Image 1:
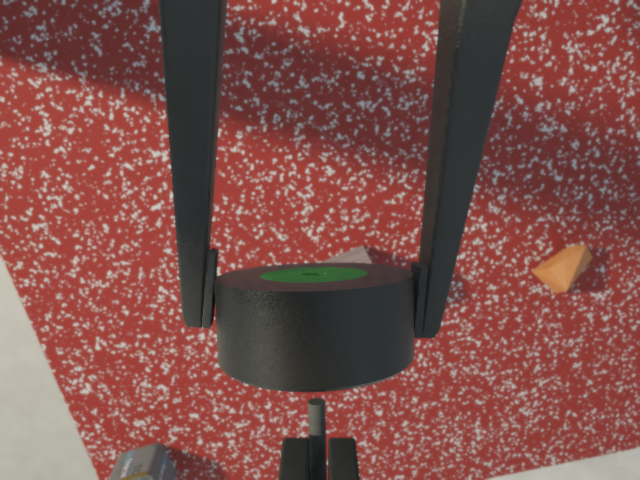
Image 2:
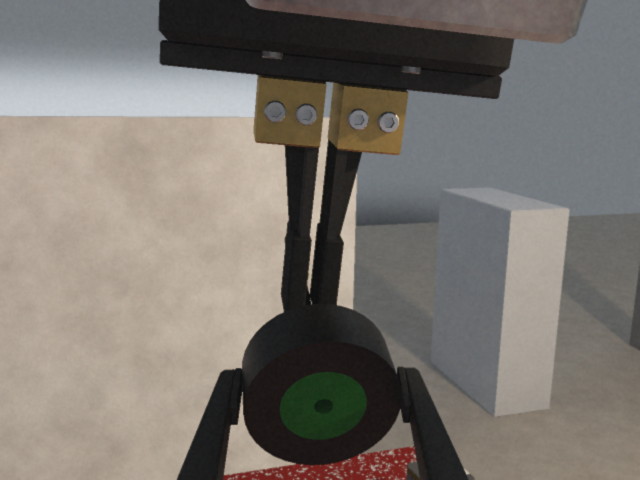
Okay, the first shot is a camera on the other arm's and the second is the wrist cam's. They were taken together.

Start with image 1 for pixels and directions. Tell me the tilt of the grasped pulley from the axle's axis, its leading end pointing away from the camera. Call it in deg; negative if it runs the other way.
-1
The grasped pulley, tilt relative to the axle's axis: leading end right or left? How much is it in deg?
0°
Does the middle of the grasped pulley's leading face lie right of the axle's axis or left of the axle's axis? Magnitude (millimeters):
0 mm
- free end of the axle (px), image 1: (316, 401)
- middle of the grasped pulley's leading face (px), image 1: (316, 355)
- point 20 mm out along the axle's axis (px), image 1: (314, 303)
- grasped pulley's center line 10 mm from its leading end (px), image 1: (314, 306)
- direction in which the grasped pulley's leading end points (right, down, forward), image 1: [0.03, 1.00, 0.07]
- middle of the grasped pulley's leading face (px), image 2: (315, 363)
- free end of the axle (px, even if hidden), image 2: (312, 341)
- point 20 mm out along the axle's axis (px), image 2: (321, 388)
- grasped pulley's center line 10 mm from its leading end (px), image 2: (320, 388)
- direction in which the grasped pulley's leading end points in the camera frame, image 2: [-0.12, -0.46, 0.88]
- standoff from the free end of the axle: 9 mm
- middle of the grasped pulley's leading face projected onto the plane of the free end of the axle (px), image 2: (311, 343)
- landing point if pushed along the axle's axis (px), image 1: (317, 400)
